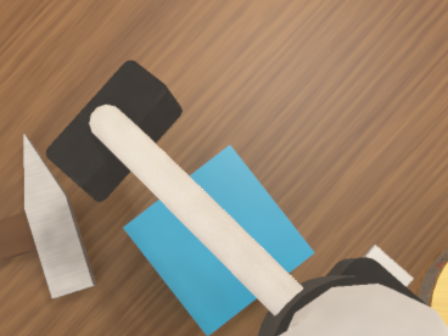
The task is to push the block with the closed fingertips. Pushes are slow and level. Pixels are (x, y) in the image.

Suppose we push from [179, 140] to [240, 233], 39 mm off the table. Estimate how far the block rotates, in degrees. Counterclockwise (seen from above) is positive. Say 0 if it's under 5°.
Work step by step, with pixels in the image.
In the image, it goes mostly down.
The center of mass is at [216, 242].
The push's line passes right of the center of mass.
Pushing down, right of the center of mass, turns it clockwise.
Answer: -23
